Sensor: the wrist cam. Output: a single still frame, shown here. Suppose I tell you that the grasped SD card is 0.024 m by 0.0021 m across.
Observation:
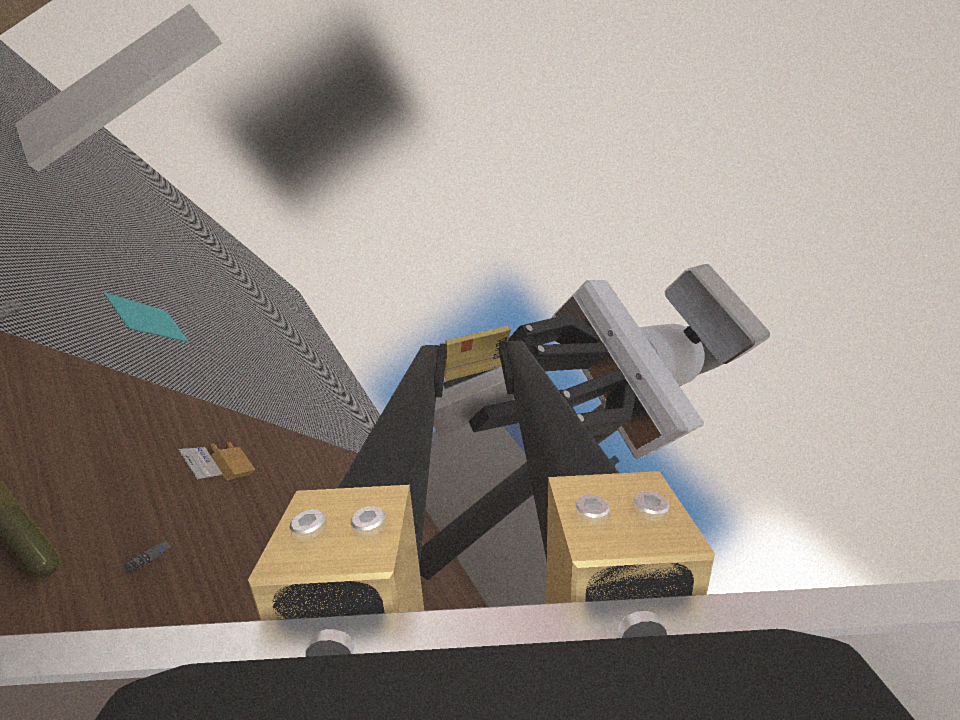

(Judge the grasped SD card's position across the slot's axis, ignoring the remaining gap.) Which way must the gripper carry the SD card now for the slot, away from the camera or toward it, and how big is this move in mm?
Away from the camera, 2.9 mm.

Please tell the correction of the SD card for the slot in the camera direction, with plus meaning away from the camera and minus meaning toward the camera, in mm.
+2.9 mm

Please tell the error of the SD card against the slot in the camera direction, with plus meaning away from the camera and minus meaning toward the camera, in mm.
-2.9 mm

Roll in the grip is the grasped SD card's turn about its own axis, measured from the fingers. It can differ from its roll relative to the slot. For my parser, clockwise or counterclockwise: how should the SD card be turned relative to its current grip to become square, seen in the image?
clockwise

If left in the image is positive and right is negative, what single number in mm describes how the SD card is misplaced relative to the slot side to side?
-1.3 mm

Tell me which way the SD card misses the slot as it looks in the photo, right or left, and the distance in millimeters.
Right, 1.3 millimeters

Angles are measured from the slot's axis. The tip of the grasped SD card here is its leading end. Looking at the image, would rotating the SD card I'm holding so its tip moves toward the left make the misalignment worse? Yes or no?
Yes

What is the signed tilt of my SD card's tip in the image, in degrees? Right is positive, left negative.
-3°

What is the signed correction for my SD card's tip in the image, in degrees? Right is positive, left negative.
3°

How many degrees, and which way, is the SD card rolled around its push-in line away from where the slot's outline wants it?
7° clockwise.
